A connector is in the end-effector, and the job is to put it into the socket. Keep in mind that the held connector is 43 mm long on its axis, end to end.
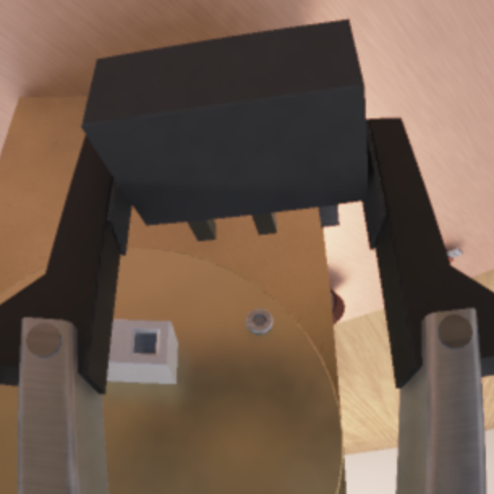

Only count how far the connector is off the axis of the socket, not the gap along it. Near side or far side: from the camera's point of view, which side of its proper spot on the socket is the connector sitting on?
Far side
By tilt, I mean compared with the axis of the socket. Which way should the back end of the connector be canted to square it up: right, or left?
It should be canted right.
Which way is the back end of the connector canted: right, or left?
It's canted left.
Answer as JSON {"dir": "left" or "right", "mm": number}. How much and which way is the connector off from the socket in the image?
{"dir": "right", "mm": 41.3}
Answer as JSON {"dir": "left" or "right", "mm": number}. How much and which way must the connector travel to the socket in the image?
{"dir": "left", "mm": 41.3}
